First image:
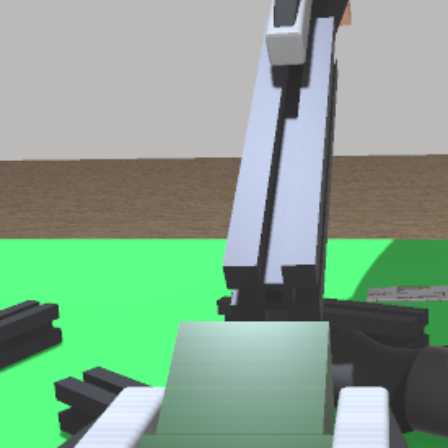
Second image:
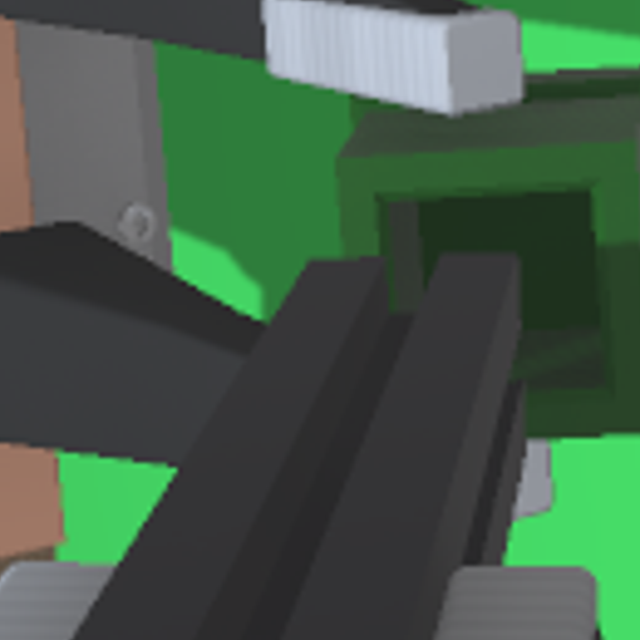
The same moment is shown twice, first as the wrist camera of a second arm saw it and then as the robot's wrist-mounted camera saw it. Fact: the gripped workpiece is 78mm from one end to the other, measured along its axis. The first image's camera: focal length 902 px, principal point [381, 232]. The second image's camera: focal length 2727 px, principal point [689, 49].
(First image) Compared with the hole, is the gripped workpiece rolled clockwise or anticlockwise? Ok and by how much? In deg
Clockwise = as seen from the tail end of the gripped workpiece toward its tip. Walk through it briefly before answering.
Across its tip, its midline runs from [228, 297] to [318, 296]
Matched to the hole, that would run from [228, 296] to [318, 296]
So it's rolled about 2° clockwise
=> clockwise, 2°
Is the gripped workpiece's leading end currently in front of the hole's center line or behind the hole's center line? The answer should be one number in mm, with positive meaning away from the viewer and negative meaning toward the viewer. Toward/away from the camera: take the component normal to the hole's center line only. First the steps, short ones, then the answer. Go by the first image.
The first image: tip at [273, 296], hole at [261, 367]
The second image: tip at [418, 357], hole at [496, 297]
Let g be the gap along the axis, d the offset away from the first image's camera, and s the offset to the right in the first image
s ≈ 0.6 mm
In the first image it looks 11.9 mm out along the axis: 0.79 g - 0.61 d = 11.9
In the second image it looks -4.1 mm across the axis (right is positive): 0.87 d + 0.5 s = -4.1
Solving: g = 11.2 mm, d = -5.1 mm
=> -5.1
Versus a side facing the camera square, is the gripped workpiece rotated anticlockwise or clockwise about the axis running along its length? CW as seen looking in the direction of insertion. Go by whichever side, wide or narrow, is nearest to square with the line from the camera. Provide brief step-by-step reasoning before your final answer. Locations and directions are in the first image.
Across its tip, its midline runs from [228, 297] to [318, 296]
Square to the camera, that would run from [228, 291] to [318, 301]
So it's rolled about 11° clockwise
=> clockwise
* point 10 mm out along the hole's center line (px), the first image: [266, 321]
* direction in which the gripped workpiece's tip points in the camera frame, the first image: [0.00, 0.69, -0.73]
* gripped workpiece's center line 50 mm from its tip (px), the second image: [326, 595]
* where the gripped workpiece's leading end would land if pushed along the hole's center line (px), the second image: [432, 319]
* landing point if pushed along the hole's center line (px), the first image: [267, 348]
